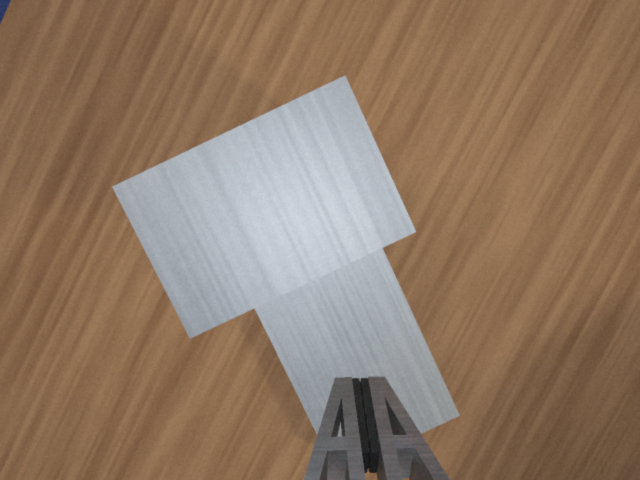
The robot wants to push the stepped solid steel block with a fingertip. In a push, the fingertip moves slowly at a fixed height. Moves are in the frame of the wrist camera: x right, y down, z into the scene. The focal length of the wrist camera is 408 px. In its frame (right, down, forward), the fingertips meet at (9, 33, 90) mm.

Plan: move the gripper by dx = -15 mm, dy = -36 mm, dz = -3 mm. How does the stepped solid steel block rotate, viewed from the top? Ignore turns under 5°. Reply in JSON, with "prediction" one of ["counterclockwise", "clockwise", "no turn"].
{"prediction": "no turn"}

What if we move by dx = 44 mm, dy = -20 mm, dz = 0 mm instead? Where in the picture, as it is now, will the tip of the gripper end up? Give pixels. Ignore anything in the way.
(556, 295)

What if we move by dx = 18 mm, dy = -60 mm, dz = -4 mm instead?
(448, 112)
